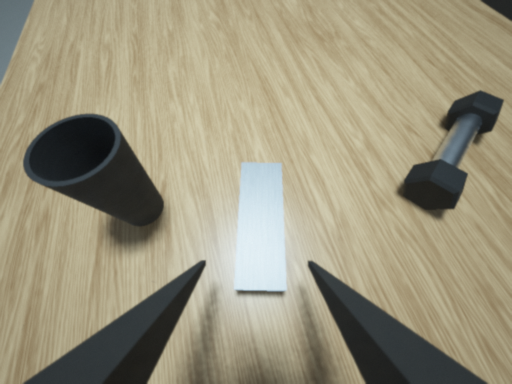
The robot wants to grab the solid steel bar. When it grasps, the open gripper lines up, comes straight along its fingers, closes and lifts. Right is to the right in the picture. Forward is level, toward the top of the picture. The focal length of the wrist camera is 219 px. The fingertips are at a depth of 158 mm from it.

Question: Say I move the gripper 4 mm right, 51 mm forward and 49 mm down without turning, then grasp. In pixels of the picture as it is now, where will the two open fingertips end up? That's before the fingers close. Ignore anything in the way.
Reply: [225, 218] and [296, 219]

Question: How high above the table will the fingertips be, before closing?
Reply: 9 mm

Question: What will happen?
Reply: It's held firmly, and lifts cleanly.
